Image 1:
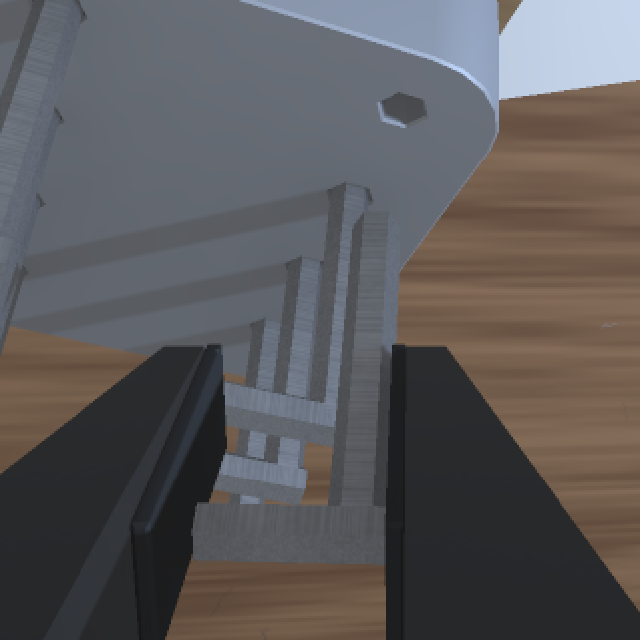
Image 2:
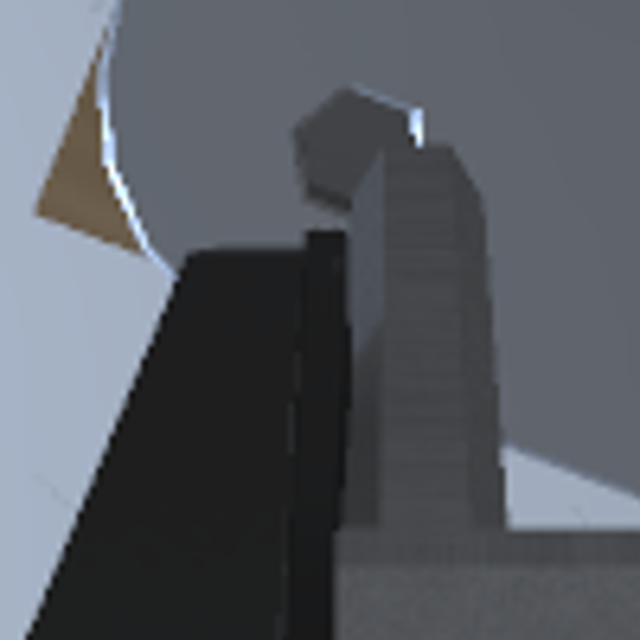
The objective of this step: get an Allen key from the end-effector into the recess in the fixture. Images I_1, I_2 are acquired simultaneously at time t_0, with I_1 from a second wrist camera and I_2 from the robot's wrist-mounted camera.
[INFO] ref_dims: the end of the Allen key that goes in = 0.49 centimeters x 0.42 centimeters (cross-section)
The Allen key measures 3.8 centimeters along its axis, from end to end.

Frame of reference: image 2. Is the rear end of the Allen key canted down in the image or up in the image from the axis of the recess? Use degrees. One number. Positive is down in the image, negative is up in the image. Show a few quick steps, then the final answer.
Tip at (417, 197)
30 mm back along its center line: (424, 535)
If it were straight, that would be at (447, 314)
The difference has a component of 225.6 px down in the image
At about 34.85 px/mm, that's 225.6 / 34.85 = 6.5 mm
Its rear end leans asin(6.5 / 30) = 13° that way, so its tip points up in the image
So: 13

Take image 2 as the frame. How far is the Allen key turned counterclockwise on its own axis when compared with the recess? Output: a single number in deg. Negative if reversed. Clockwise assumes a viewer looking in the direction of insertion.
22

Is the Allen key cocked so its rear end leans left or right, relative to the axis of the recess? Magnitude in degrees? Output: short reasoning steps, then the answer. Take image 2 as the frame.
Tip at (417, 197)
30 mm back along its center line: (424, 535)
If it were straight, that would be at (447, 314)
The difference has a component of 22.1 px left
At about 34.82 px/mm, that's 22.1 / 34.82 = 0.6 mm
Its rear end leans asin(0.6 / 30) = 1° that way, so its tip points right
So: left, 1°

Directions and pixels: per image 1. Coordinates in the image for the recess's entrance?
(402, 110)

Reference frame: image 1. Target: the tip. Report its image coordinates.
(376, 225)

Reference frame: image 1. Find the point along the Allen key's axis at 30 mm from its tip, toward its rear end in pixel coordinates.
(360, 475)

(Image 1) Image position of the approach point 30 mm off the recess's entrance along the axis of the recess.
(387, 354)

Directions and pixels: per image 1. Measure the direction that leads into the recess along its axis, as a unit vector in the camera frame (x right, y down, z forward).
[0.04, -0.81, 0.59]

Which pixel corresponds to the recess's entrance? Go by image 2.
(359, 155)

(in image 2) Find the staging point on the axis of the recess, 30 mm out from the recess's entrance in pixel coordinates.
(371, 247)

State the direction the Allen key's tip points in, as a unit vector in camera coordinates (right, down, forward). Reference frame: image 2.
[-0.02, -0.21, 0.98]

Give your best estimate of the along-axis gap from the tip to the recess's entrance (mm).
15.4 mm

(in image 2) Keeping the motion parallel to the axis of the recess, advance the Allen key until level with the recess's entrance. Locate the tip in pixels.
(406, 155)

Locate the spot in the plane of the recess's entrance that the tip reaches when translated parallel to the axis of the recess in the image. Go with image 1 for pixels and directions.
(385, 109)

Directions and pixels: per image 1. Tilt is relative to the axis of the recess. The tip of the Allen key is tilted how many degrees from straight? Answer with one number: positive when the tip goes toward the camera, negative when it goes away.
-13°
